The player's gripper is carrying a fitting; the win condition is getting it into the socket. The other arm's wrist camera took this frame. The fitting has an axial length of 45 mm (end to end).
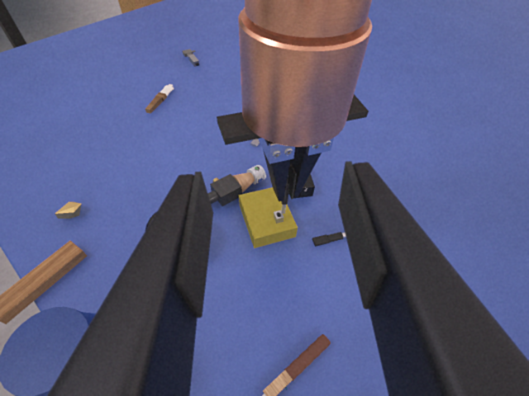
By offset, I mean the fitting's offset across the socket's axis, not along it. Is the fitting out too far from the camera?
Yes
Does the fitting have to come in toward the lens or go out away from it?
in
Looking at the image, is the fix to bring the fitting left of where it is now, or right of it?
The fix is to bring it left.
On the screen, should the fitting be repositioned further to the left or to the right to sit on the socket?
It should be repositioned further to the left.
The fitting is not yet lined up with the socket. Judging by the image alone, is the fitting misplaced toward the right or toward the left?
Toward the right
